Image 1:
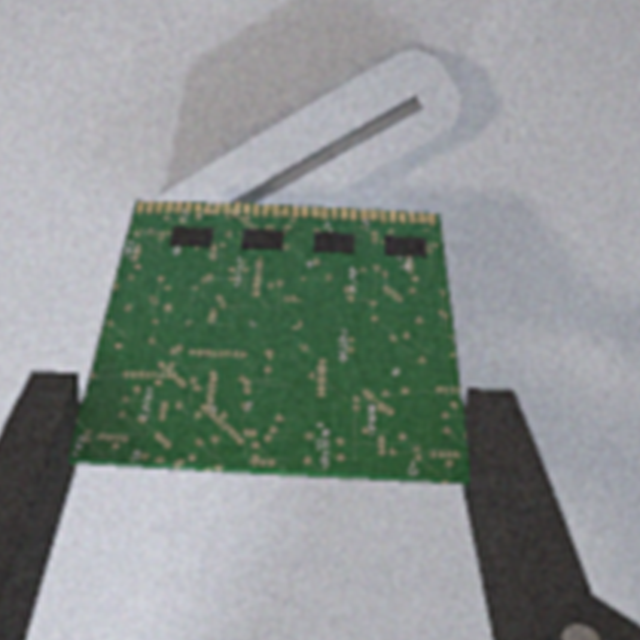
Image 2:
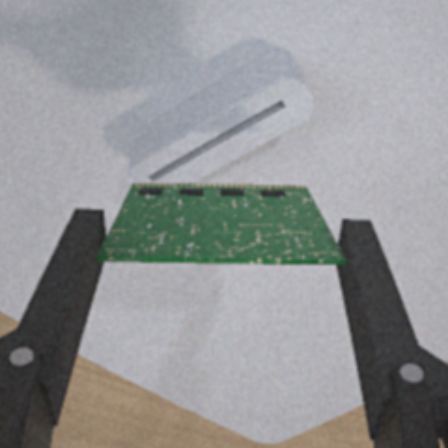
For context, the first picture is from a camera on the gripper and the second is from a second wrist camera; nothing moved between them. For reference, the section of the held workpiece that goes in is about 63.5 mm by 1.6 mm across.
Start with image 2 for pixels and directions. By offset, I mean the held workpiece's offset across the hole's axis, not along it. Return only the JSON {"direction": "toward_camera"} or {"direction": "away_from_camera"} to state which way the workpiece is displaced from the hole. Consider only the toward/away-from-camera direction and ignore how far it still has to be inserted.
{"direction": "toward_camera"}

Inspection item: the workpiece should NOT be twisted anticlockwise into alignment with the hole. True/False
False

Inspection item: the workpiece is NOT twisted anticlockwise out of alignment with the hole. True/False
True

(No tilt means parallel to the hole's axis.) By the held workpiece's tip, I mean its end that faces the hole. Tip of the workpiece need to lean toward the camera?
Yes

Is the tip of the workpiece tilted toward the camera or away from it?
away
